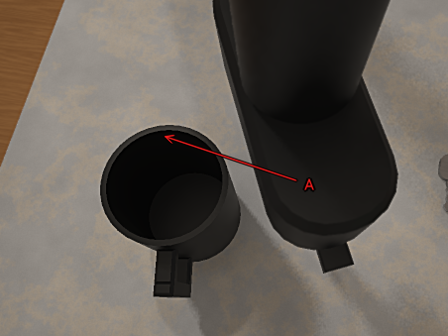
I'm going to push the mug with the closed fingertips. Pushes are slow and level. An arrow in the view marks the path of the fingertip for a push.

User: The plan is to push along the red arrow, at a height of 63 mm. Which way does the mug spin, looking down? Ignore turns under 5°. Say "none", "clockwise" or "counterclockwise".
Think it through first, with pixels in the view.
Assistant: The push goes from (296, 180) to (165, 136).
In the view, it goes mostly left.
The center of mass is at (182, 211). Projected to the push's height, it's at (171, 199).
The push's line passes above the center of mass.
Pushing left, above the center of mass, turns it counterclockwise.
Answer: counterclockwise
